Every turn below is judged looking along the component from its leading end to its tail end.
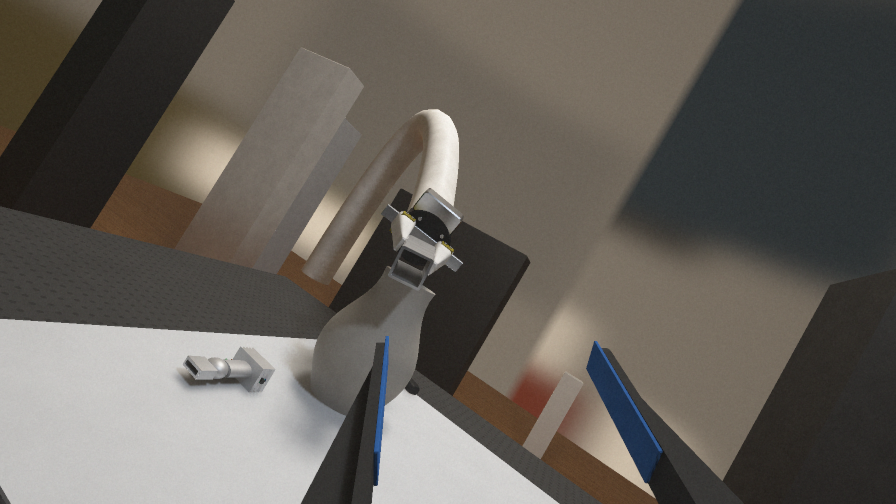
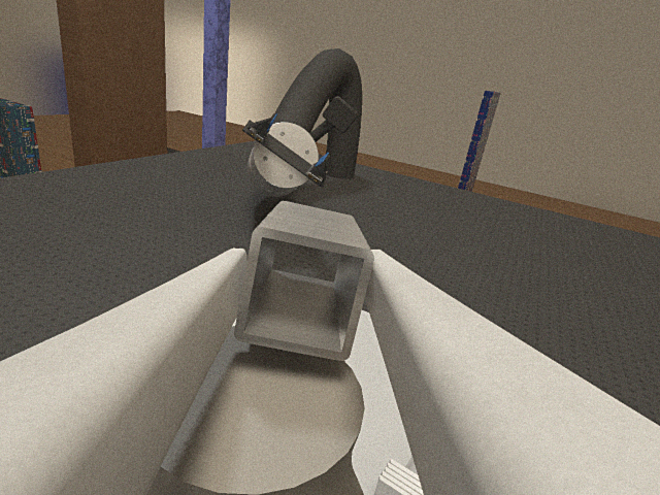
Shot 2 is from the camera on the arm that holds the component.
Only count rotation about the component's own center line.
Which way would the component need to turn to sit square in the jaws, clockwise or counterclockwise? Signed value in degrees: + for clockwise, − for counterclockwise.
12
